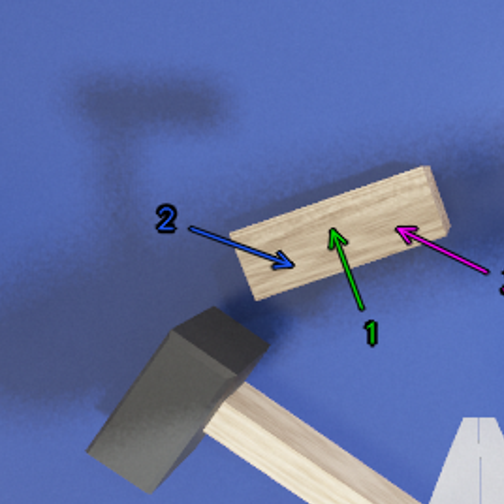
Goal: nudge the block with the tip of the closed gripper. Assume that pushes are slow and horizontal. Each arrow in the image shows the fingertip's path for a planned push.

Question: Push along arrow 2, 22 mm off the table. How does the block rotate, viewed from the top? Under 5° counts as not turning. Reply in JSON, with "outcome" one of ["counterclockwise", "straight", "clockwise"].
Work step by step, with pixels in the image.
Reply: The push goes from (191, 228) to (290, 264).
In the image, it goes mostly right.
The center of mass is at (348, 229).
The push's line passes below the center of mass.
Pushing right, below the center of mass, turns it counterclockwise.
Answer: {"outcome": "counterclockwise"}
